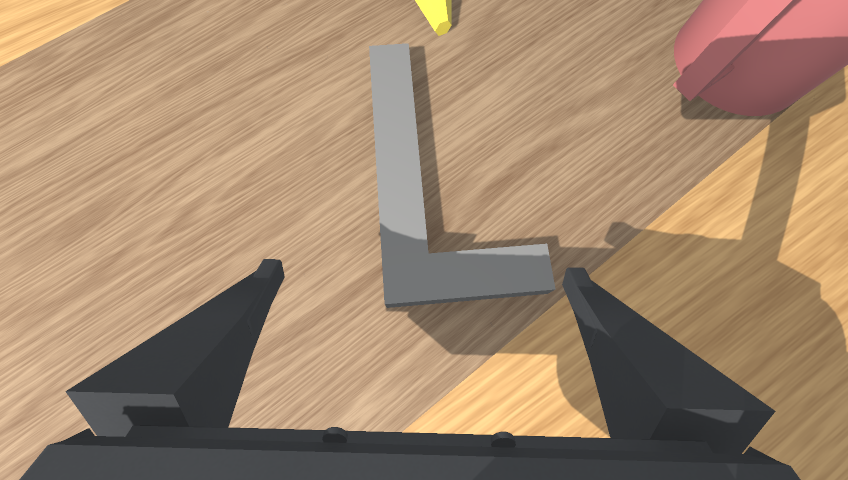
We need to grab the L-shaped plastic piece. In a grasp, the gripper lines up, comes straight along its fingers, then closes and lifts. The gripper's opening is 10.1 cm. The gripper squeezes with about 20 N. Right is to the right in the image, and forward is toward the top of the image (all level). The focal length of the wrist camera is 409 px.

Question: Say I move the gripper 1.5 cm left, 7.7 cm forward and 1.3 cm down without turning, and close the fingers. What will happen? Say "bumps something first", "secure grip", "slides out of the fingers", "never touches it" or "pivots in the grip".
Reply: never touches it
